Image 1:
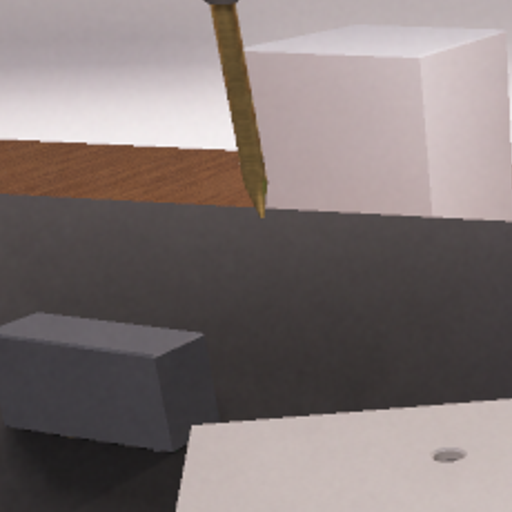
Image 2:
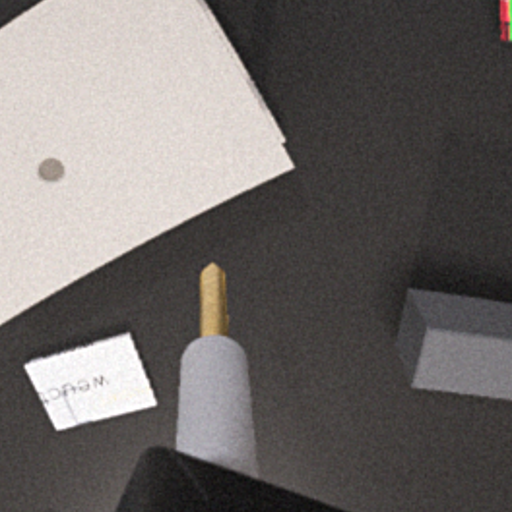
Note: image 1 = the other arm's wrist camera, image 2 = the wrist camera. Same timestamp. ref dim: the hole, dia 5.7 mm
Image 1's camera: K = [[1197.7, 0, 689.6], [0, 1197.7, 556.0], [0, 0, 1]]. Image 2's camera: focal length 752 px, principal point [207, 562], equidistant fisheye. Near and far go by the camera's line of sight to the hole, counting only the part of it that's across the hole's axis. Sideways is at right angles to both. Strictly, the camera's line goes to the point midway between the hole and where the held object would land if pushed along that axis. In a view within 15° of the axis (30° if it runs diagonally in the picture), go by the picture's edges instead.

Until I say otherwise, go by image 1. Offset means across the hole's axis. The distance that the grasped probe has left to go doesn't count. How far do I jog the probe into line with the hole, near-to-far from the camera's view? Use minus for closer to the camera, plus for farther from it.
-23.1 mm
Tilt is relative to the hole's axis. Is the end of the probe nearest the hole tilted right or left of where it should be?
right
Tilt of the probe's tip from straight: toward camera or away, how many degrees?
Away, 1.5°
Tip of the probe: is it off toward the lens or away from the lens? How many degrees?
Away from the lens, 1.5°
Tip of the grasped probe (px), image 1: [262, 218]
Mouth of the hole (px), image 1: [448, 454]
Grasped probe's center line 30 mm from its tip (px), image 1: [228, 33]
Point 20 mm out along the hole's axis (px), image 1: [439, 347]
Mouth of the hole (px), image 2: [50, 170]
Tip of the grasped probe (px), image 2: [212, 264]
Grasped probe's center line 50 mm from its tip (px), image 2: [215, 420]
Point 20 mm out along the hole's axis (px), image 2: [30, 198]
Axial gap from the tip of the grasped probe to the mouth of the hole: 38.1 mm
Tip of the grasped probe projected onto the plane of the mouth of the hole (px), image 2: [214, 197]
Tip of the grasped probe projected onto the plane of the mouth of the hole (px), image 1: [292, 420]
